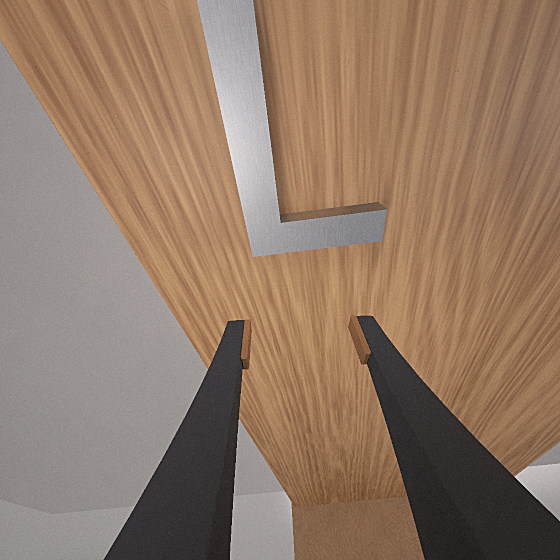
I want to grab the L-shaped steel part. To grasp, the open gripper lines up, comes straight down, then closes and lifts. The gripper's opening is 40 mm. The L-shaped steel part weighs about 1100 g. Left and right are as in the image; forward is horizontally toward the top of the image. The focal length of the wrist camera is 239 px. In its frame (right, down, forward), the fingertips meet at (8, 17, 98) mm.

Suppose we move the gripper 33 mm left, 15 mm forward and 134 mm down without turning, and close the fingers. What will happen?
A finger hits the L-shaped steel part on the way in.
